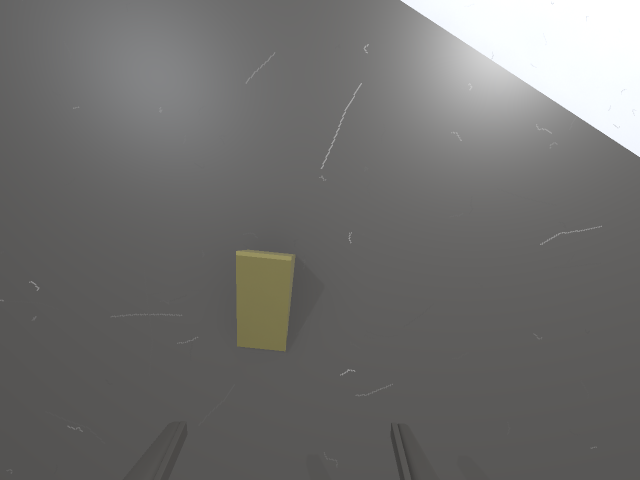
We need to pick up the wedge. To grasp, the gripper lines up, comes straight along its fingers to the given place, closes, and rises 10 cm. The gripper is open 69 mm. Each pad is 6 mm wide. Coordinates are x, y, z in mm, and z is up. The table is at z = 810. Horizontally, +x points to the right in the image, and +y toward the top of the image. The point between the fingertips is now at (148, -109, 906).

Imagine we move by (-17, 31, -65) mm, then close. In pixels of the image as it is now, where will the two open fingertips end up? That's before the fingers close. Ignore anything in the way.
(191, 307) and (333, 308)

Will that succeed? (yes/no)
no
